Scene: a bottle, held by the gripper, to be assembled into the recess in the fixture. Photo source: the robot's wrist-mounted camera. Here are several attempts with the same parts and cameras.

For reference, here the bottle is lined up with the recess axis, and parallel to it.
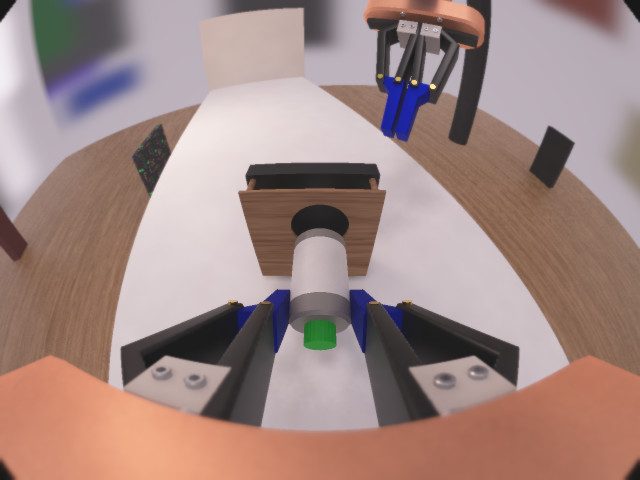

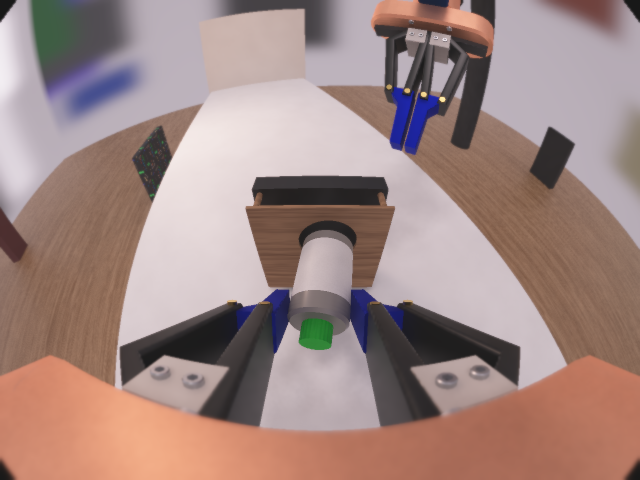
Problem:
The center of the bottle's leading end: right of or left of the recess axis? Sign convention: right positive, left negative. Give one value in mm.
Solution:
+0.2

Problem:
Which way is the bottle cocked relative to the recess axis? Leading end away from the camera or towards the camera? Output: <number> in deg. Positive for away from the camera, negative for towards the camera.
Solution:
+3

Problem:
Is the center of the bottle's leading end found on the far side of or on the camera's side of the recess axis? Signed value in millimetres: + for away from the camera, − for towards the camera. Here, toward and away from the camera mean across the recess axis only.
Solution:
-5.1

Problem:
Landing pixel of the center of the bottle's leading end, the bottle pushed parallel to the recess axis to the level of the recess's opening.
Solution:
(327, 237)

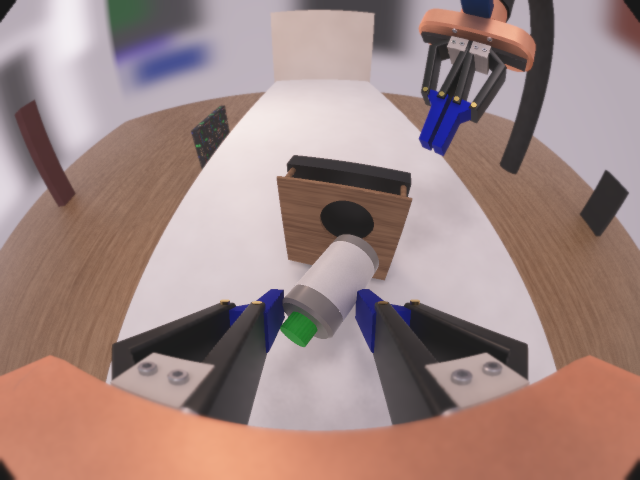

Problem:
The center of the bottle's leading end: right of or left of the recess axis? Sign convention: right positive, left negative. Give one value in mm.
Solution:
+13.3

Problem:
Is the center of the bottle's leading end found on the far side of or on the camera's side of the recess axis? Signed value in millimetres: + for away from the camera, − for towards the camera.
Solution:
-4.3

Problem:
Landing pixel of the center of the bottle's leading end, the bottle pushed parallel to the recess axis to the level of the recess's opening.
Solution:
(363, 223)

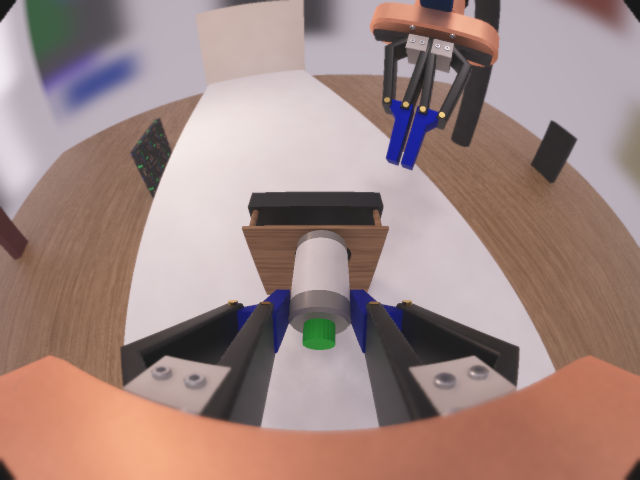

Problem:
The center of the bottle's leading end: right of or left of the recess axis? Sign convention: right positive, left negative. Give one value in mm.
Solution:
-0.8

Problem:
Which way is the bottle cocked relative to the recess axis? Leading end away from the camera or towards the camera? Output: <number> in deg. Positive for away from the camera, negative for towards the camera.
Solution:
+6

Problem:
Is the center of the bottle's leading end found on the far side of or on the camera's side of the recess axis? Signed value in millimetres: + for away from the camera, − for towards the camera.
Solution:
-16.8

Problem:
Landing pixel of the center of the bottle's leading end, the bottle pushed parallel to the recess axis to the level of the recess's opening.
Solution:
(321, 244)

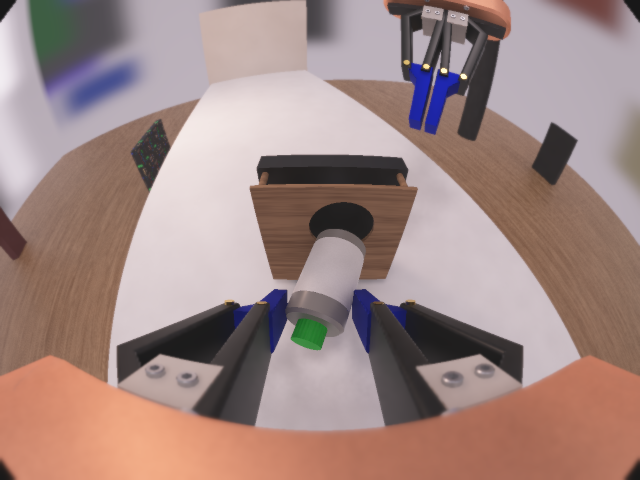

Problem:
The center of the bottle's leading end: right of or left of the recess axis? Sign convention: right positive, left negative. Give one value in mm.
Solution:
-1.3

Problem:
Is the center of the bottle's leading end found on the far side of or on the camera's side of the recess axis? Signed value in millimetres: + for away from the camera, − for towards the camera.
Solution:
+12.7

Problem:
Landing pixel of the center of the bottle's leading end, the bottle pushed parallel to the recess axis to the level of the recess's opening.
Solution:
(341, 239)
